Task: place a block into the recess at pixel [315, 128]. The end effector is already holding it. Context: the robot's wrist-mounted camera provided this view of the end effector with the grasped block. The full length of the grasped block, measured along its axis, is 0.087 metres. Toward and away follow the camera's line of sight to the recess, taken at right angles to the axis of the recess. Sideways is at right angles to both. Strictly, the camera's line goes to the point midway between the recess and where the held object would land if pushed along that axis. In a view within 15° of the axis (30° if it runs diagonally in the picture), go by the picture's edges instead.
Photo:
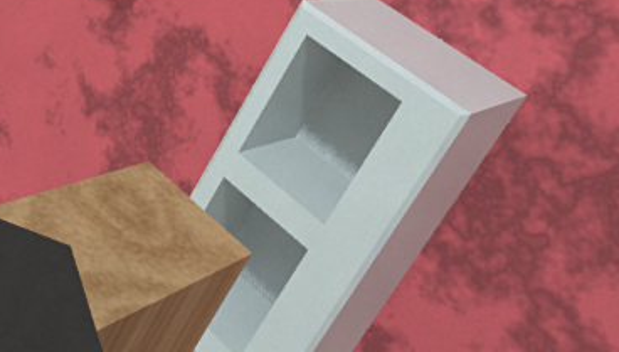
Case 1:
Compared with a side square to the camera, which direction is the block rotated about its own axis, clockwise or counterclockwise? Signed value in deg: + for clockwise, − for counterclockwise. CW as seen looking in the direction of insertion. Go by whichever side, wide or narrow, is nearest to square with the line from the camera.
-28
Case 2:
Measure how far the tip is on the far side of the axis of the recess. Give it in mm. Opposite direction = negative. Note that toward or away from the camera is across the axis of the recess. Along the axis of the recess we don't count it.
-10
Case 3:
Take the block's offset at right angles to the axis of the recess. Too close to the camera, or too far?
Too close.
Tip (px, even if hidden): [158, 279]
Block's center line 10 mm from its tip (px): [112, 300]
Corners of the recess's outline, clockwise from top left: [306, 34], [402, 101], [324, 224], [237, 152]
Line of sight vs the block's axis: 38°
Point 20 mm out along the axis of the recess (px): [269, 140]
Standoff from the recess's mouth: 80 mm
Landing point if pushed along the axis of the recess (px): [388, 182]
